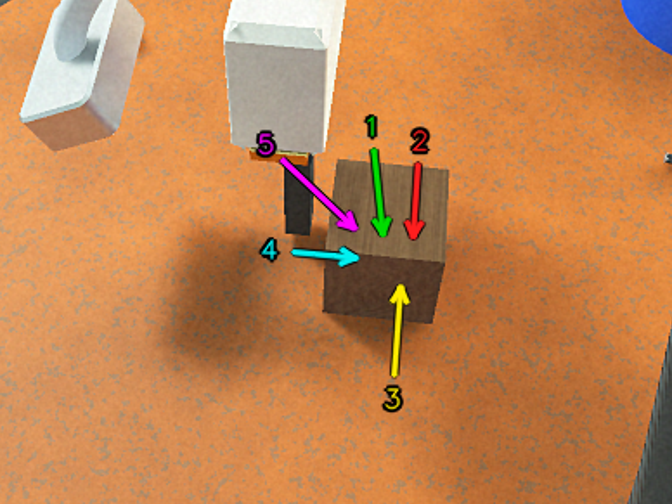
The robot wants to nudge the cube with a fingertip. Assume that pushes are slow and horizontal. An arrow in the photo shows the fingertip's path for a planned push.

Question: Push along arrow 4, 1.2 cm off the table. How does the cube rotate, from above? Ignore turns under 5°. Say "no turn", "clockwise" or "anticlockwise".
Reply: no turn
